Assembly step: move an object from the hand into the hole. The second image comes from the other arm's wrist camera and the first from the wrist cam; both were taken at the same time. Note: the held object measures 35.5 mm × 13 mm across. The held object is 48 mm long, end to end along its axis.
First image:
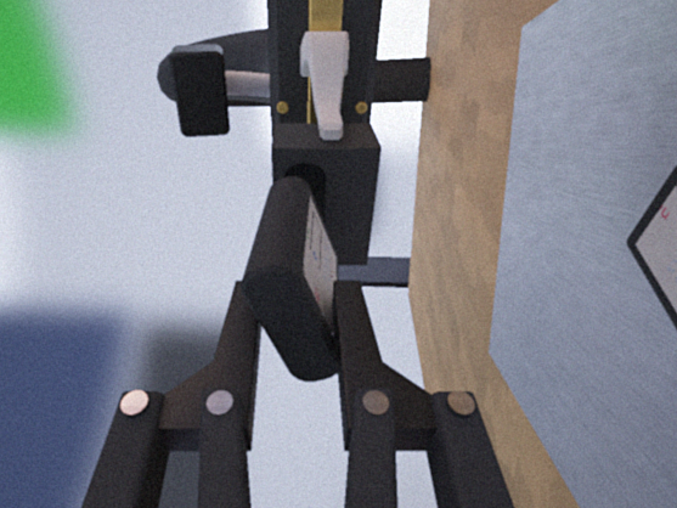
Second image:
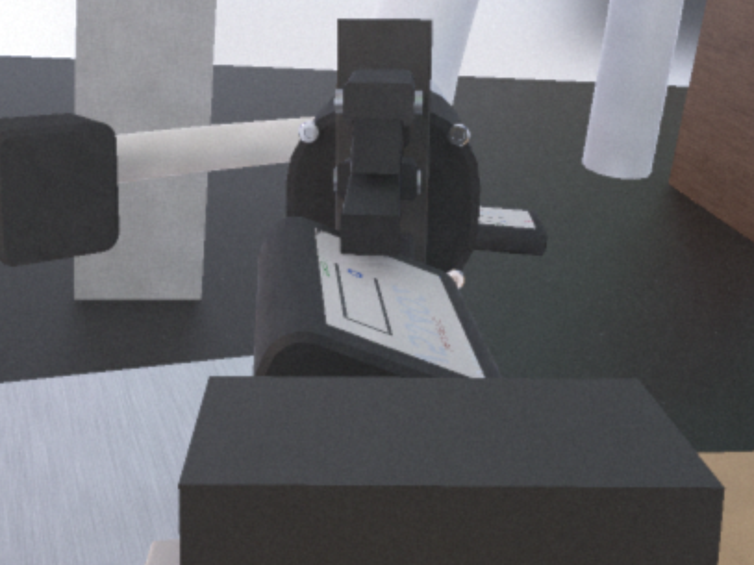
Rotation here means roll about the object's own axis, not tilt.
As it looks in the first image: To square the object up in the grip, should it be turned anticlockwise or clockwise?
Clockwise
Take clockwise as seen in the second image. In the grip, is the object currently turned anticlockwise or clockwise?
Clockwise
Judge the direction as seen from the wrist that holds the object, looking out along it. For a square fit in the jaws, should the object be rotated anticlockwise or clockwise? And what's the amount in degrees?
Clockwise, 22°
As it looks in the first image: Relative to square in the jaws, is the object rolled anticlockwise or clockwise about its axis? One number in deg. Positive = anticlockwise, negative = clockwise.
22
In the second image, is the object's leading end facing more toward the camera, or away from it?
Toward
